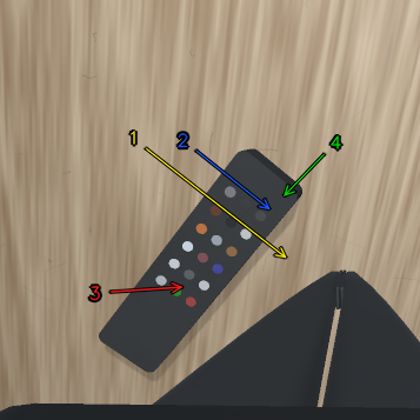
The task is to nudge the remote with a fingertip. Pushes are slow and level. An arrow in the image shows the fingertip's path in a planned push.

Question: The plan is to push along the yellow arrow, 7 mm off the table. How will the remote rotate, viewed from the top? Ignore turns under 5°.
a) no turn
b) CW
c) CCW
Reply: b
